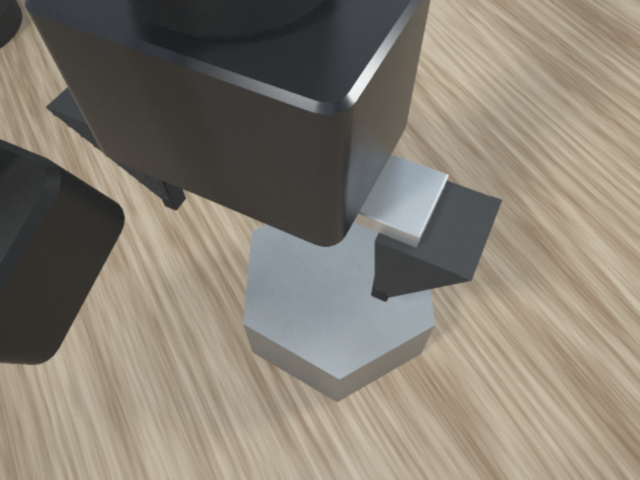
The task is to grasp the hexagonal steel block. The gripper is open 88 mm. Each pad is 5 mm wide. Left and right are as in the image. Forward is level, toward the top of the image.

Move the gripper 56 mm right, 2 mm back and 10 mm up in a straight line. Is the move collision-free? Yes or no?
Yes
